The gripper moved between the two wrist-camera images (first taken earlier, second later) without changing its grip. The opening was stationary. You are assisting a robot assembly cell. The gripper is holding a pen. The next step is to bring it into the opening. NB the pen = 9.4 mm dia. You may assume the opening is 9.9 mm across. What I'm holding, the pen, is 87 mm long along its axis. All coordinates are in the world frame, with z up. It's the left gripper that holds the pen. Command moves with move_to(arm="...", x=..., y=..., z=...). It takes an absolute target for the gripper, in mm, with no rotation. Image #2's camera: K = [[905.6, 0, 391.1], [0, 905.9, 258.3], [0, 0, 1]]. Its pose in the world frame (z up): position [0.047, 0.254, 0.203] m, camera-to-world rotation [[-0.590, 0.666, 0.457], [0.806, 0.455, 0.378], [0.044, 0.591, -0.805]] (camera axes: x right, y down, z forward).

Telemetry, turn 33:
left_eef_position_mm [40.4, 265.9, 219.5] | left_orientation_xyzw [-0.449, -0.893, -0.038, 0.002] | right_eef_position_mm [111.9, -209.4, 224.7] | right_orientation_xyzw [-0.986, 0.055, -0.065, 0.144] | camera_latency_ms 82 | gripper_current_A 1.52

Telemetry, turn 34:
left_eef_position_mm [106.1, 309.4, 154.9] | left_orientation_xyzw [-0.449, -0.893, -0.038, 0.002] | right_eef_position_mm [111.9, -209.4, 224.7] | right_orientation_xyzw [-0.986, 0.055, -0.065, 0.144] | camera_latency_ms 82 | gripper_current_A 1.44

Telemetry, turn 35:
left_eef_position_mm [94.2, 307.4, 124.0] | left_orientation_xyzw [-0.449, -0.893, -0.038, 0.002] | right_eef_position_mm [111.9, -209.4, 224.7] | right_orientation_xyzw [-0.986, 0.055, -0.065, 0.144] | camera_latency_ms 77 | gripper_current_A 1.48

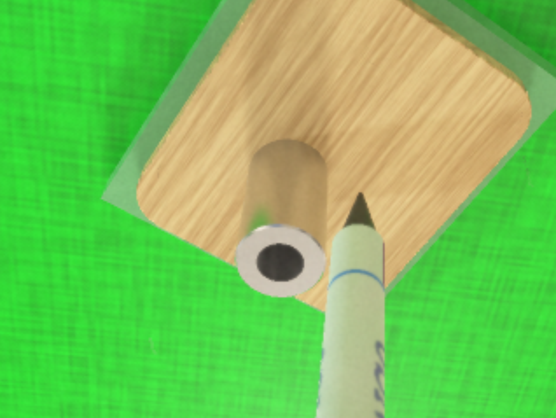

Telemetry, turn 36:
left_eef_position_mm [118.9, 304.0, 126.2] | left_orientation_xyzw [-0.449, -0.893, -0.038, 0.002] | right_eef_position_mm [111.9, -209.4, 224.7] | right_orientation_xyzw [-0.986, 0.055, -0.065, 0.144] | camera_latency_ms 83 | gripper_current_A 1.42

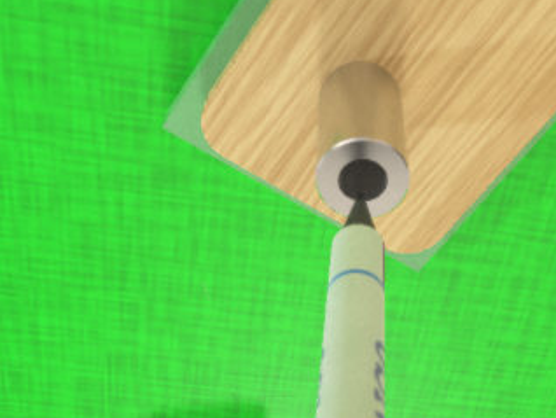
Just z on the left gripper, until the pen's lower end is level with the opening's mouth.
move_to(arm="left", x=118.9, y=304.0, z=123.8)
